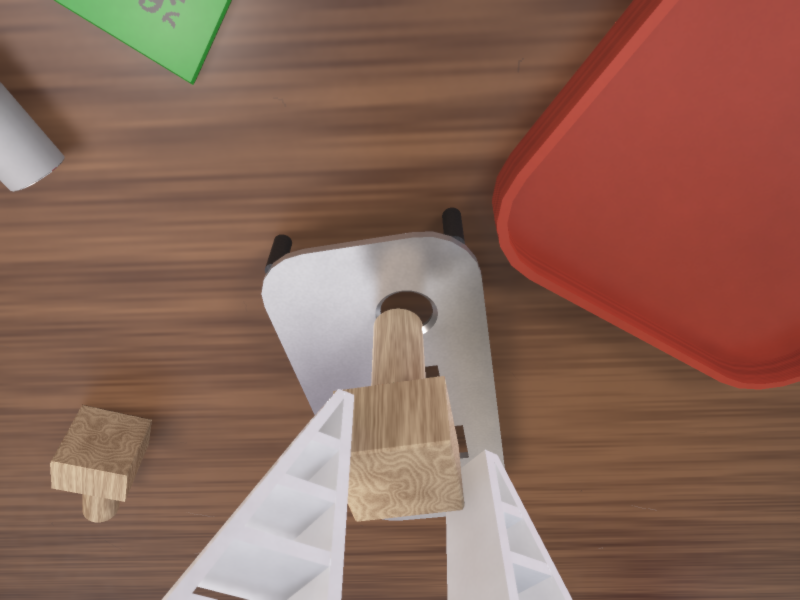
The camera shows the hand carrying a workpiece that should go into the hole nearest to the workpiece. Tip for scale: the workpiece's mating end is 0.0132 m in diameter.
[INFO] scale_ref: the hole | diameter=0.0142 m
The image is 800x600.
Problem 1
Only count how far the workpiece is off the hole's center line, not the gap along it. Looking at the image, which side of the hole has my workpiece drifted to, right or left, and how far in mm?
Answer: Left, 2.2 mm
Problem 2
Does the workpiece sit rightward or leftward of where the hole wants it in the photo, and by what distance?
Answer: Leftward, 2.2 mm
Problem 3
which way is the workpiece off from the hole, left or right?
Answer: left
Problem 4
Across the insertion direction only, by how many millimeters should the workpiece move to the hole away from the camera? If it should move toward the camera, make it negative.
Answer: -3.1 mm
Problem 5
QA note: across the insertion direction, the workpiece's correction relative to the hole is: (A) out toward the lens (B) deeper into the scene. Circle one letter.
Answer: A
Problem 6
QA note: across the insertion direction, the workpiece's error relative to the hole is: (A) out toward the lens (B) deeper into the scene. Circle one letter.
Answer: B
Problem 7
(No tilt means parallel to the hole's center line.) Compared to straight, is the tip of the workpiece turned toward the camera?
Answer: No
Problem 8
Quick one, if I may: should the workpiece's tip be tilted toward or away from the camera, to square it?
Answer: Toward
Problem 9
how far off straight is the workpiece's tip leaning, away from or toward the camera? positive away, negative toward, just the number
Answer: +2°
